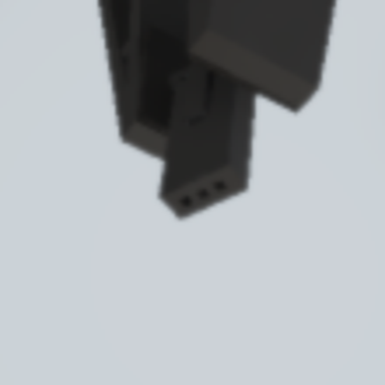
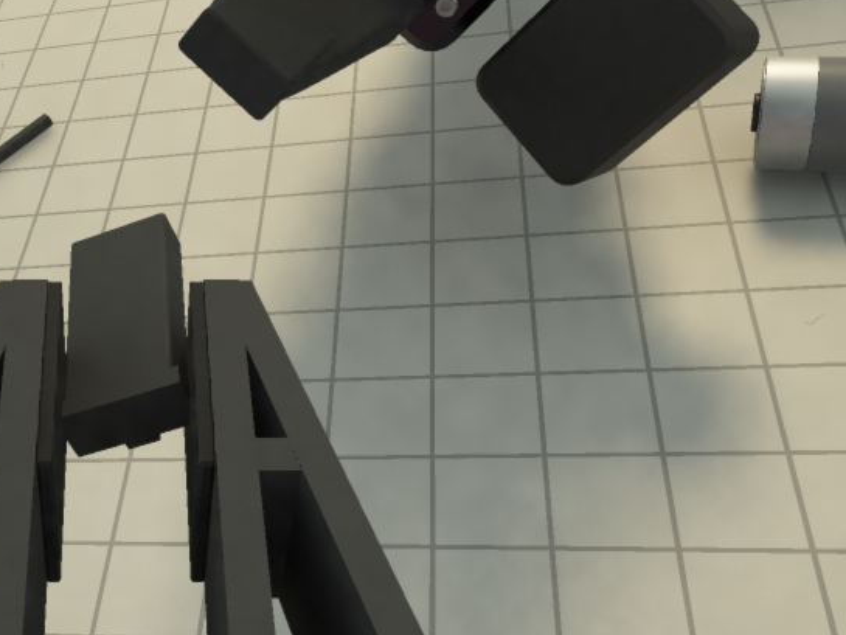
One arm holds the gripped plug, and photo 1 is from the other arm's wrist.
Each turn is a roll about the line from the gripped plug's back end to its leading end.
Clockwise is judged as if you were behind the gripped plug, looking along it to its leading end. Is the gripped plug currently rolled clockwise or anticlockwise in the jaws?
Anticlockwise
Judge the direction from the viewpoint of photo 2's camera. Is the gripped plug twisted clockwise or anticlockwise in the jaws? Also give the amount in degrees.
23° anticlockwise
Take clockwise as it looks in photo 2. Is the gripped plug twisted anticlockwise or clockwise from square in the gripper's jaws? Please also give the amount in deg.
23° anticlockwise
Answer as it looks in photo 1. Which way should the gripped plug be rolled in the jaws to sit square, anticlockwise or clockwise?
Anticlockwise
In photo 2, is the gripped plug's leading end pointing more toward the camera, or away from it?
Away
